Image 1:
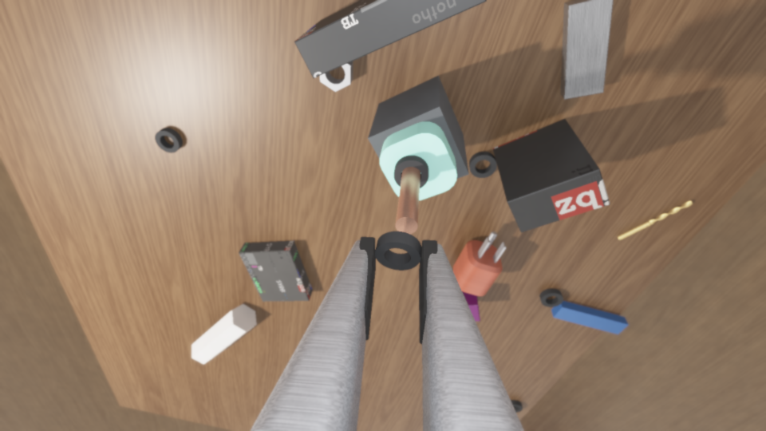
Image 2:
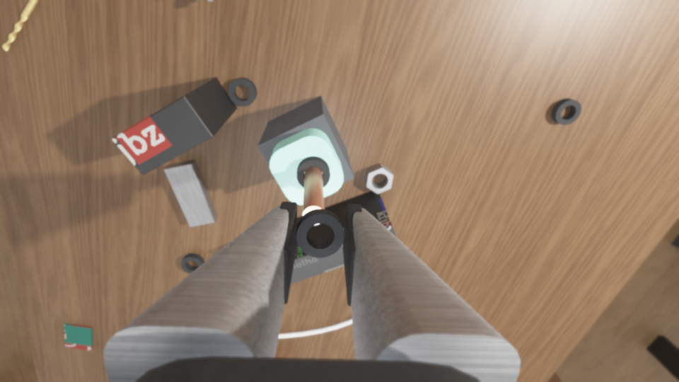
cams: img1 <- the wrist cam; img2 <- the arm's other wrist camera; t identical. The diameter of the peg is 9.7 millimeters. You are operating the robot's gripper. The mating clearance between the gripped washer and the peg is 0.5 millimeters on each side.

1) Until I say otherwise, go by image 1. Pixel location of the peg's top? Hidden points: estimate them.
(406, 225)
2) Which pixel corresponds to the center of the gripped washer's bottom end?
(399, 245)
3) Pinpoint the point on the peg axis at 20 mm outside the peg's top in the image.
(403, 257)
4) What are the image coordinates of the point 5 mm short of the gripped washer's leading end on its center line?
(397, 255)
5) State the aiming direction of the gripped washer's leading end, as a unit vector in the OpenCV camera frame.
[0.16, -0.72, 0.68]
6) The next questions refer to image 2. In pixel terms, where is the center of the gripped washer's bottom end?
(319, 230)
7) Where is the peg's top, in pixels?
(313, 215)
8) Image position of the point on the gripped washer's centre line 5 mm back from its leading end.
(320, 235)
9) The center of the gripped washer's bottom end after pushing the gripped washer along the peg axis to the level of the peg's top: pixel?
(319, 214)
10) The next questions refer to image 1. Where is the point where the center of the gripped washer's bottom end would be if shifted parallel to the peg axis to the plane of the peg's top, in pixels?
(401, 226)
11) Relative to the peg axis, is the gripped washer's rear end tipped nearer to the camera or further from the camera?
further
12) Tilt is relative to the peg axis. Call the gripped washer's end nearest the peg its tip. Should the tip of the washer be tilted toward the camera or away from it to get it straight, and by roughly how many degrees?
Away from the camera, 9.6°
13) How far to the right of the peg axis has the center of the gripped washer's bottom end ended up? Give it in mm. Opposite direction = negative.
-2.2
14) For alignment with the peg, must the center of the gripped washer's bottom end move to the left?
no
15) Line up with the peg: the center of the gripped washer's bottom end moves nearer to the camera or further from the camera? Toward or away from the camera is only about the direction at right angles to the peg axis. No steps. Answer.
nearer
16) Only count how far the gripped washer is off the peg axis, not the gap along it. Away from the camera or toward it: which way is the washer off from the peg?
away
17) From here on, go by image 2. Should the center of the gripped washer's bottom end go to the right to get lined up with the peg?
no
